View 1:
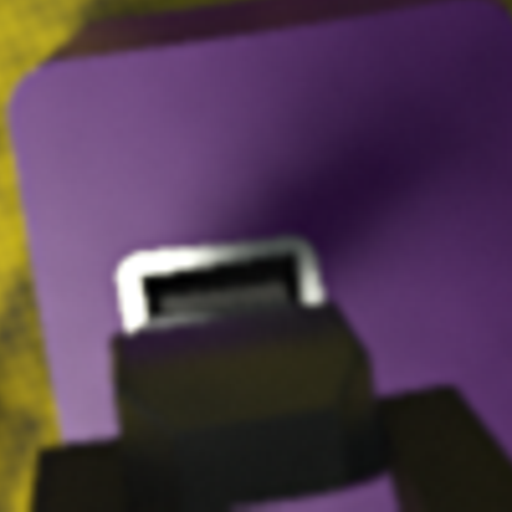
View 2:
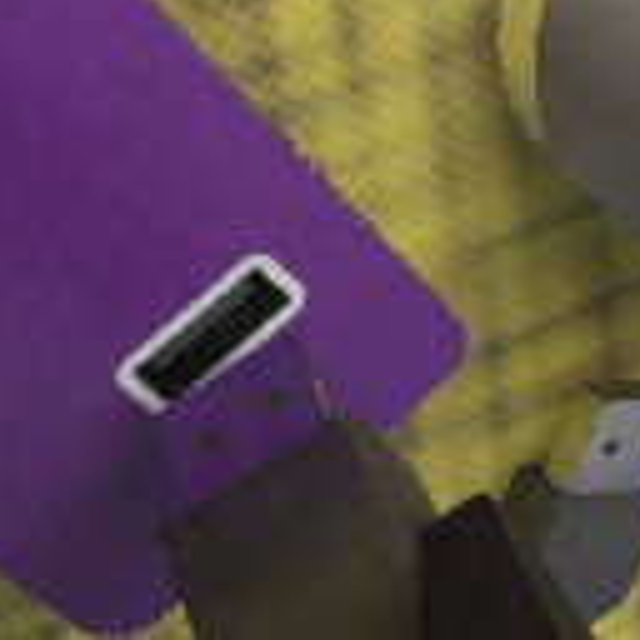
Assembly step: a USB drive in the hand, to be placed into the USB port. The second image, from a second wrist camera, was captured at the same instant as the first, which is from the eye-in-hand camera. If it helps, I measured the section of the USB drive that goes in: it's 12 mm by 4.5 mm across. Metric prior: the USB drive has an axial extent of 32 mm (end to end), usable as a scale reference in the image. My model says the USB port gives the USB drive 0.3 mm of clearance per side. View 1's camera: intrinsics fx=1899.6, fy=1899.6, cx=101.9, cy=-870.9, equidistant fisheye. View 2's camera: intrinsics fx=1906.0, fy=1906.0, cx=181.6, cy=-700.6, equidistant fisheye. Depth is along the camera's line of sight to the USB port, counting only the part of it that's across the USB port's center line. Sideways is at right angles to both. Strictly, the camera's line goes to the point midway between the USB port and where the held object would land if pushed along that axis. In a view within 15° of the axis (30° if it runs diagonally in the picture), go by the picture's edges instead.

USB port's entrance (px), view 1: [220, 291]
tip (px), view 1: [218, 337]
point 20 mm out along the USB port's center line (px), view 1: [196, 367]
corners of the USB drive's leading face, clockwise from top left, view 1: [132, 321], [296, 297], [304, 352], [141, 376]
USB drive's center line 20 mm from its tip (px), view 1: [242, 408]
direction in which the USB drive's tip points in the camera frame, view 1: [-0.02, 0.38, 0.92]
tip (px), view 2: [236, 383]
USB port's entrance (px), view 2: [212, 336]
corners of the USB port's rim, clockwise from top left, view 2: [129, 372], [256, 265], [293, 299], [168, 405]
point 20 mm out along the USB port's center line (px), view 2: [322, 489]
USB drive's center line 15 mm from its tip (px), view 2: [298, 529]
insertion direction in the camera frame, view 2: [-0.35, -0.07, 0.93]
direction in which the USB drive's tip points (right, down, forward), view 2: [-0.24, -0.19, 0.95]
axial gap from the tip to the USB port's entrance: 7.7 mm
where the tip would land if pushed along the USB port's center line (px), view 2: [197, 327]
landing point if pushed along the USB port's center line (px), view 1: [226, 309]

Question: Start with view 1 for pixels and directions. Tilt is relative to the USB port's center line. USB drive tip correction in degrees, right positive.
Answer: 8

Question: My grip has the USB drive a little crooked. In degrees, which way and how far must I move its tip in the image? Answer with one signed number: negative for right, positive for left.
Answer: -8°

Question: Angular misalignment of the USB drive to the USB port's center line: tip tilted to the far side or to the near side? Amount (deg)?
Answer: far side, 5 degrees

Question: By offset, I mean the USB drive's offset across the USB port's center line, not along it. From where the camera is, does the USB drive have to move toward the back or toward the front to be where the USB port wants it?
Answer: front

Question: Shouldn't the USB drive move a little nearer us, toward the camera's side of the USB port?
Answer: Yes

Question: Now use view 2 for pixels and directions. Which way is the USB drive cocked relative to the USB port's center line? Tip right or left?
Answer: right

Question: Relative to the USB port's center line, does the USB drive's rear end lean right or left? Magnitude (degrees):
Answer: left, 9 degrees
